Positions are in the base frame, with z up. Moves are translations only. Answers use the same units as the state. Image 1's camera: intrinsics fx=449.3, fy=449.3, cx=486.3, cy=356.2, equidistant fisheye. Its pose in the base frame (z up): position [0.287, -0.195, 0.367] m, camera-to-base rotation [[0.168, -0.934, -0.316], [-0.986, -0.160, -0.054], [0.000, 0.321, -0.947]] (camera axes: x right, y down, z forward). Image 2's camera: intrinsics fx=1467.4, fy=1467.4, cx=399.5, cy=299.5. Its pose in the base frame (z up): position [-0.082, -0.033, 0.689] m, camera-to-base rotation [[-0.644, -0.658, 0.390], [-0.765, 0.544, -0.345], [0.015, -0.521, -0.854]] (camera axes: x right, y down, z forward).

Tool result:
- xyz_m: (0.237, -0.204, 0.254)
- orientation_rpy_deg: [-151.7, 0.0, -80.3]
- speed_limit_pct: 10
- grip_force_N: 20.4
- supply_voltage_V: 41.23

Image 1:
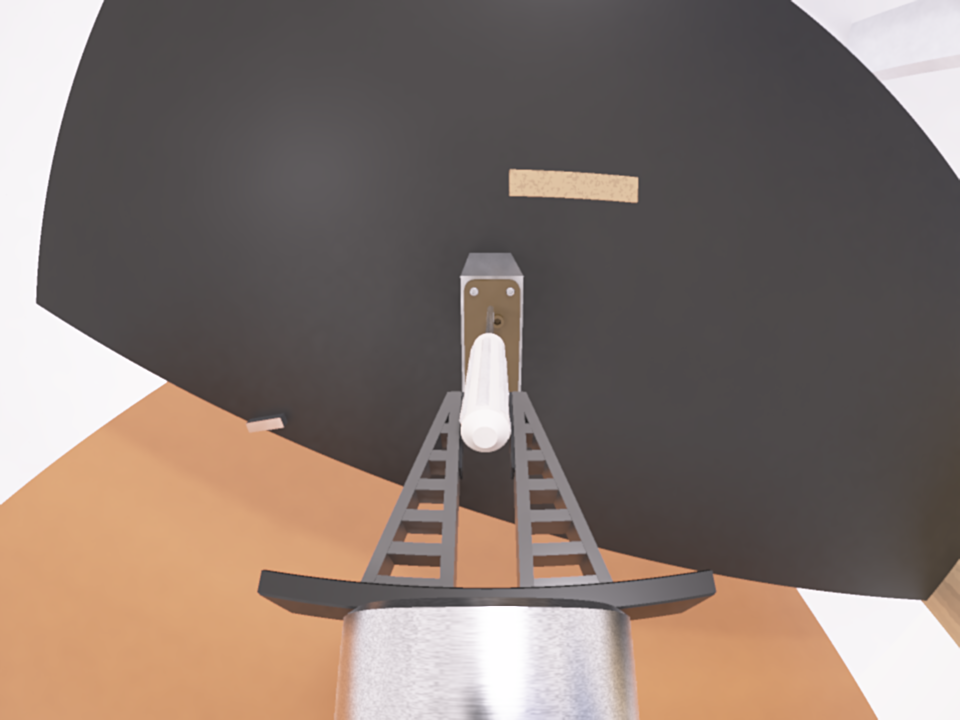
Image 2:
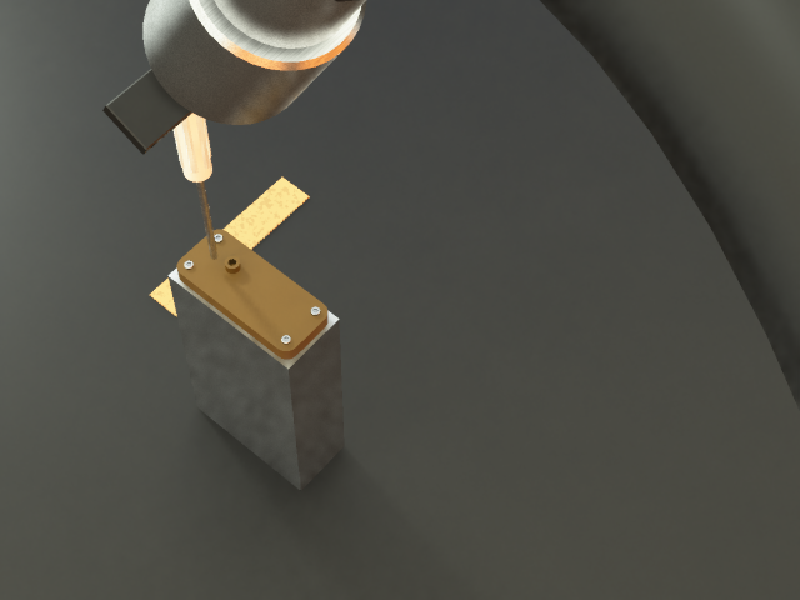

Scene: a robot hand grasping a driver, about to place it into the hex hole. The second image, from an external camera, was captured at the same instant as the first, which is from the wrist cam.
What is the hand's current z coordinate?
0.254
